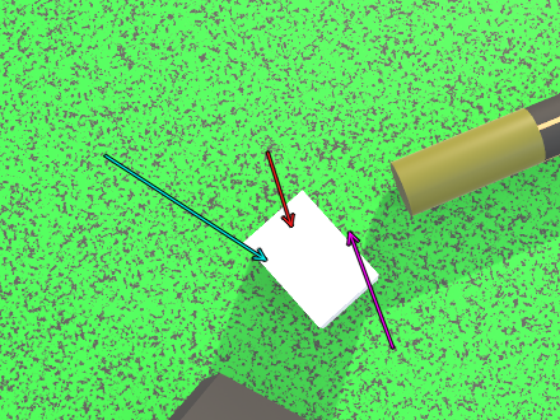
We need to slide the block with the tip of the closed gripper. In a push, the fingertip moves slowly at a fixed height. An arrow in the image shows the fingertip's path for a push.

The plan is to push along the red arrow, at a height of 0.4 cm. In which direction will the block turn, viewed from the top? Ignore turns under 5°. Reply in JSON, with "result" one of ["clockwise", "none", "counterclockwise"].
{"result": "none"}
